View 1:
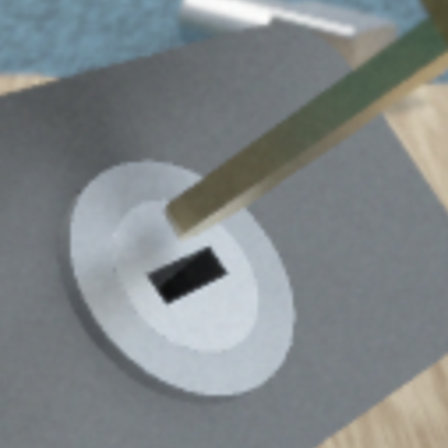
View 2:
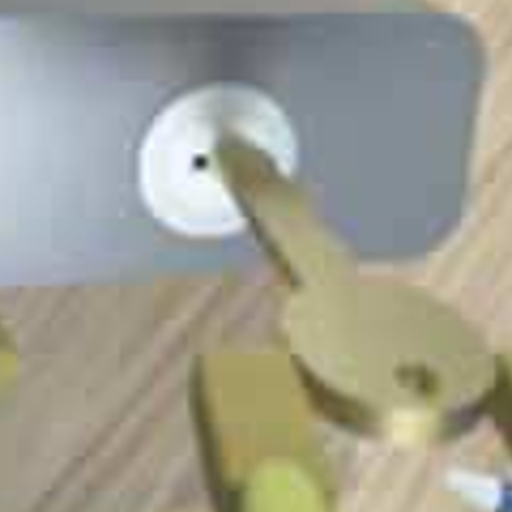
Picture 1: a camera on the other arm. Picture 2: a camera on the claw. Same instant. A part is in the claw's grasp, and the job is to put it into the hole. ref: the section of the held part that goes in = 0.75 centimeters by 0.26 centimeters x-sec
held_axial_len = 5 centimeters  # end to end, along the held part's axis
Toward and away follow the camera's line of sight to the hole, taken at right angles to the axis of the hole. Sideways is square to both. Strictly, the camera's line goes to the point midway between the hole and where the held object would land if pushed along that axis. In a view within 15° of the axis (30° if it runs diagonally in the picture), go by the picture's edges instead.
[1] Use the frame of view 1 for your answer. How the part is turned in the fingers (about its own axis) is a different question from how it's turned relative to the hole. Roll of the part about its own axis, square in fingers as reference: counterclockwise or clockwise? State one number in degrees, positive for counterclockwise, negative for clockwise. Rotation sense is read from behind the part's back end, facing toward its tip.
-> -1

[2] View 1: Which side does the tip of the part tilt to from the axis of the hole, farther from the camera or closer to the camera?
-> Closer

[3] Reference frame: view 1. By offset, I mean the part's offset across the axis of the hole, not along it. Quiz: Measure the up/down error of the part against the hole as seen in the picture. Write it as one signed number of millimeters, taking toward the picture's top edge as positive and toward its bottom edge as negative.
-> +3 mm

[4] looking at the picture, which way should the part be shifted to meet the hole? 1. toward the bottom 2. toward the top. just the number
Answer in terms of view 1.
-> 1

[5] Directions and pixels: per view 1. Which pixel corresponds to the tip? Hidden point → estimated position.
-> (181, 224)

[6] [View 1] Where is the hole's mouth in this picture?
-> (188, 274)

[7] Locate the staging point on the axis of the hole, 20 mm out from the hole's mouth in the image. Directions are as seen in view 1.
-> (345, 145)

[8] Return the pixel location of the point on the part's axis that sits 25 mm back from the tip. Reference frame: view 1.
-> (404, 67)

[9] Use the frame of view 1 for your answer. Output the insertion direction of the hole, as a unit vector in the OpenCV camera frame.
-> [-0.67, 0.48, 0.57]

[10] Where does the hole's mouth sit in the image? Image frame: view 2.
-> (218, 162)

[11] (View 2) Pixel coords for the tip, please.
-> (228, 143)

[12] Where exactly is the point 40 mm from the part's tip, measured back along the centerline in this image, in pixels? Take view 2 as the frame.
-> (382, 353)

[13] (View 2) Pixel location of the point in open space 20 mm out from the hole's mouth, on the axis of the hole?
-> (274, 241)

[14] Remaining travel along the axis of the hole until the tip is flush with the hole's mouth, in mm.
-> 2 mm

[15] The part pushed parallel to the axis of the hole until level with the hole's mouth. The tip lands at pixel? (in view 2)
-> (223, 137)

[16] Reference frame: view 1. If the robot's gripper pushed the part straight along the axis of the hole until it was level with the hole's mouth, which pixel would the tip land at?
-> (166, 236)

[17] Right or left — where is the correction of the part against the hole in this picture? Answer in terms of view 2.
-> Left

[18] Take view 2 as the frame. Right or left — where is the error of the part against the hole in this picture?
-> Right
